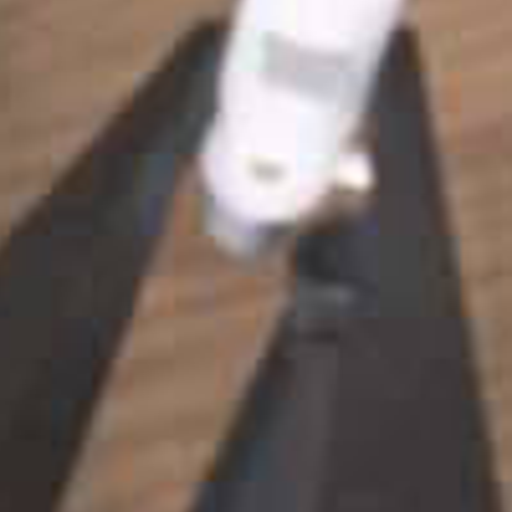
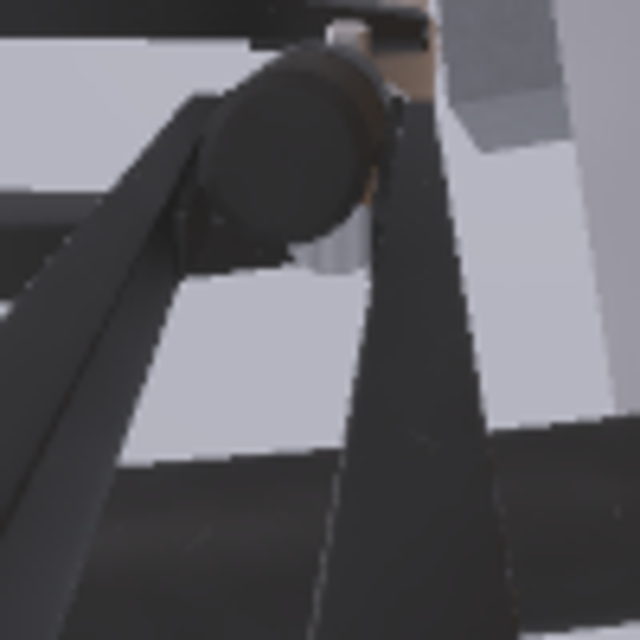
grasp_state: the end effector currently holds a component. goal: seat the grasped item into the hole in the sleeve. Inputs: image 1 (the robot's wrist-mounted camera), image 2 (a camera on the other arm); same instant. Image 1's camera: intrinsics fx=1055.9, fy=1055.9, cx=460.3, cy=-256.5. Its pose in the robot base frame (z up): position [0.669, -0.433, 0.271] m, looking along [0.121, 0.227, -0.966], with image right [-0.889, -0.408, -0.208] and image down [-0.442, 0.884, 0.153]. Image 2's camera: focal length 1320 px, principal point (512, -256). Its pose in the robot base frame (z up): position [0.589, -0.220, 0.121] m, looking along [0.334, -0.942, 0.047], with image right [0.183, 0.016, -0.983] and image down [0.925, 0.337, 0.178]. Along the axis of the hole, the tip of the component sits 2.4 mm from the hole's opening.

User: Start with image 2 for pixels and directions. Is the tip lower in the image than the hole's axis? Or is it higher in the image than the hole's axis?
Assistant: Lower
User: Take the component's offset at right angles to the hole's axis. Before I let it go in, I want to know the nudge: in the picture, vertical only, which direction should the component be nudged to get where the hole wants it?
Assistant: Up
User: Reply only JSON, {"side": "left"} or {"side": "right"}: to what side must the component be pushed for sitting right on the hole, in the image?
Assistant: {"side": "left"}
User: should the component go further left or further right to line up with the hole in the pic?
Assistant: further left
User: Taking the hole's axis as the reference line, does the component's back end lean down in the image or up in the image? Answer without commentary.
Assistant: Up
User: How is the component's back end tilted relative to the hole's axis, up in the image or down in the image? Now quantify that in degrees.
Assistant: 21° up
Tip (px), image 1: (246, 226)
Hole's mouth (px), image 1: (348, 249)
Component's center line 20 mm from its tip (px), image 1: (290, 92)
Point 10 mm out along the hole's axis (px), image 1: (343, 180)
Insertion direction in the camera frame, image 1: [0.03, 0.97, 0.22]
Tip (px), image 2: (333, 235)
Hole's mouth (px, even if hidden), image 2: (319, 115)
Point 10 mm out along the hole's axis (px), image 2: (331, 100)
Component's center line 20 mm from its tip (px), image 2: (355, 137)
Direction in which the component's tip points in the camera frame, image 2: [0.00, 0.25, -0.97]
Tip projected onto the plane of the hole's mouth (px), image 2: (330, 241)
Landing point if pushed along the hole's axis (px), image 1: (247, 242)
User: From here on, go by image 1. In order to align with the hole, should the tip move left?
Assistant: No
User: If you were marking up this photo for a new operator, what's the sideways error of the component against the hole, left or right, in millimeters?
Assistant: Left, 12 mm
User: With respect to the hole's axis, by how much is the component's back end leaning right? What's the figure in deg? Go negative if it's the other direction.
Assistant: 20
